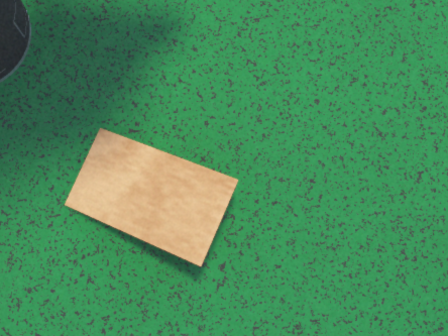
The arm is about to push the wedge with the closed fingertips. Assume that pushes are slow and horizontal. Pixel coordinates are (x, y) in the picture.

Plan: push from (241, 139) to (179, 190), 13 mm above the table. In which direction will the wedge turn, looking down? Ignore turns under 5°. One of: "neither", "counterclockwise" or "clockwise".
neither
